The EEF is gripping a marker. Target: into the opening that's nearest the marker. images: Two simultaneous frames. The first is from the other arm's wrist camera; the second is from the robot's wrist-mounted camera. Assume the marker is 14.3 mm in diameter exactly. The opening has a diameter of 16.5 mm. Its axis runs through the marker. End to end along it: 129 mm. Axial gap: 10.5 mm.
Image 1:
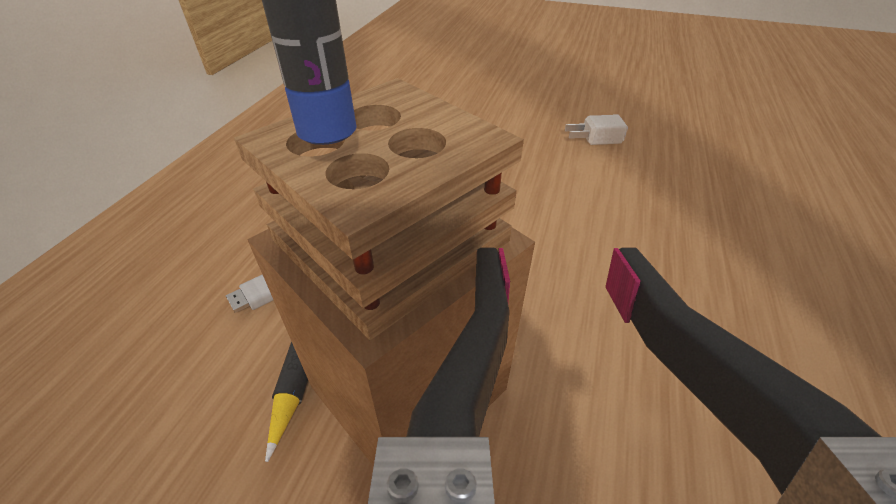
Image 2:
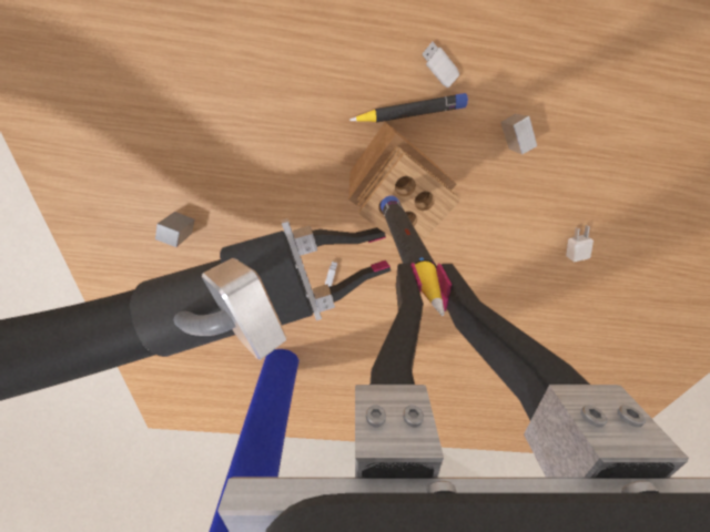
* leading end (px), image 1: (327, 132)
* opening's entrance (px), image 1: (357, 170)
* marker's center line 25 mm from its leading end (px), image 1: (303, 20)
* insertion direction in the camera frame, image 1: [0.00, 0.71, 0.70]
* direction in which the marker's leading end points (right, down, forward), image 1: [0.01, 0.75, 0.66]
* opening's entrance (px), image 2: (388, 206)
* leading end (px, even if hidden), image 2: (389, 204)
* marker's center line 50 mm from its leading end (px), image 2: (402, 230)
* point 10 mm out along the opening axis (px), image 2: (389, 211)
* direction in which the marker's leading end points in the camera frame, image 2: [-0.05, -0.51, 0.86]
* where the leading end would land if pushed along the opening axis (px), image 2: (388, 199)
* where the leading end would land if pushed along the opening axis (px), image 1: (335, 169)
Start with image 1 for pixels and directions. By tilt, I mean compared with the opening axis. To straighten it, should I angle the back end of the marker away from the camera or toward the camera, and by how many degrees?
Toward the camera, 3 degrees
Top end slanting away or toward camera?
away
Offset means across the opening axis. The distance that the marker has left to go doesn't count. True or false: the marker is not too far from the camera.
False
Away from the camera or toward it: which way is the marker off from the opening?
away
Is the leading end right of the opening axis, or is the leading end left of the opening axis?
left
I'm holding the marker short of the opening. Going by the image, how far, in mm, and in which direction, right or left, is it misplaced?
5.6 mm, left
